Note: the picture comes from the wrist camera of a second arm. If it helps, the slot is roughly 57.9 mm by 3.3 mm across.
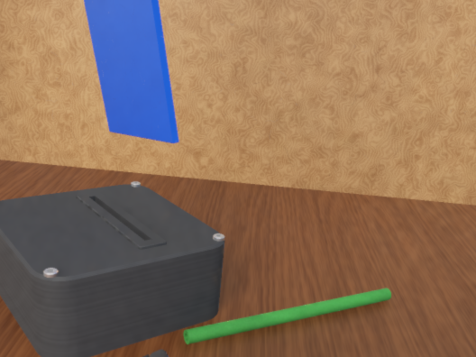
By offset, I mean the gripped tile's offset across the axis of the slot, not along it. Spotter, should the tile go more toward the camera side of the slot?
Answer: No
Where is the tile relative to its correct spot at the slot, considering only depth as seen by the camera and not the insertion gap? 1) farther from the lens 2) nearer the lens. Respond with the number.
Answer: 2
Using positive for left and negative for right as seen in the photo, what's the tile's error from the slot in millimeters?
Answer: -9.5 mm
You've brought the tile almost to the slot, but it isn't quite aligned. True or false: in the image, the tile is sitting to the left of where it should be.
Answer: False
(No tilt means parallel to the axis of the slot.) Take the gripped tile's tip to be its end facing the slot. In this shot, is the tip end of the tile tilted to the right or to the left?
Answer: It's tilted to the right.
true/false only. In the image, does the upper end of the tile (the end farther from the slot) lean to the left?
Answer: true
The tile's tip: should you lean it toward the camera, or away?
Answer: away
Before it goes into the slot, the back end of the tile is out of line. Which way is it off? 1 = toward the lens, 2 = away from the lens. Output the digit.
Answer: 2
